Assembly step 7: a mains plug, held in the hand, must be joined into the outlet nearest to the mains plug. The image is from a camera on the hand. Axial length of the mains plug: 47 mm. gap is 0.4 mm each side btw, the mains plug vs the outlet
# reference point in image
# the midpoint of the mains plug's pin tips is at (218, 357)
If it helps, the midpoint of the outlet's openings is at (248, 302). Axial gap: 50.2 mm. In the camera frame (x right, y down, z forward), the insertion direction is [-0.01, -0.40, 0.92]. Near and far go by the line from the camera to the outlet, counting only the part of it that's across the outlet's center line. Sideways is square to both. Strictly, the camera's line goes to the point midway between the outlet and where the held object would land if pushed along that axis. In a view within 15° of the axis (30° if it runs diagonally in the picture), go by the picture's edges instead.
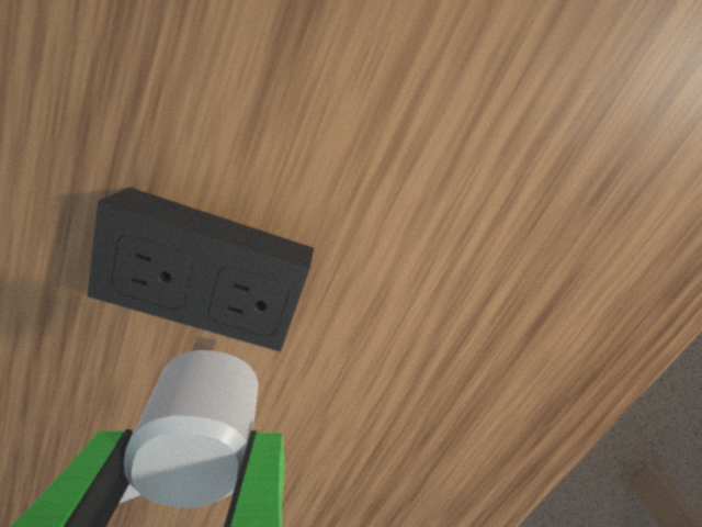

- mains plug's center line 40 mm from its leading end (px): (192, 449)
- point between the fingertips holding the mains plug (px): (195, 445)
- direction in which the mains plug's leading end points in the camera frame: [-0.14, -0.37, 0.92]
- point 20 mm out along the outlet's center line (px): (237, 325)
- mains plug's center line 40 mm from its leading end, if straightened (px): (172, 452)
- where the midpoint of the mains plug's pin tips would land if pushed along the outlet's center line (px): (250, 291)

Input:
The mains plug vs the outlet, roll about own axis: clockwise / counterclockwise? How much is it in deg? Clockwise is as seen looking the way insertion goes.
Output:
counterclockwise, 2°

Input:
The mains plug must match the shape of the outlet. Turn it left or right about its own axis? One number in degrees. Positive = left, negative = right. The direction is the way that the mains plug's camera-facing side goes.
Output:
-2

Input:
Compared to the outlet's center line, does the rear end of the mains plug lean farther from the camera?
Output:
no

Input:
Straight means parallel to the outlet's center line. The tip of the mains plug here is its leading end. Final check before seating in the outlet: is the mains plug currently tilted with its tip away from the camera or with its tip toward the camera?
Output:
It is tilted with its tip 4° away from the camera.

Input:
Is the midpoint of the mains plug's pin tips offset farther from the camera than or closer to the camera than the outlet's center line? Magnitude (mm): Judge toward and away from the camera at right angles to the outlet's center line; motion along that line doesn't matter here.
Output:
closer, 6.1 mm

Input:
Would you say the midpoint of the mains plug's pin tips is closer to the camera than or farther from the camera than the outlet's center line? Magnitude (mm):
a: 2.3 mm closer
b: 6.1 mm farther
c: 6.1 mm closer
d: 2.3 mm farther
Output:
c
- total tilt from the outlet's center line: 7°
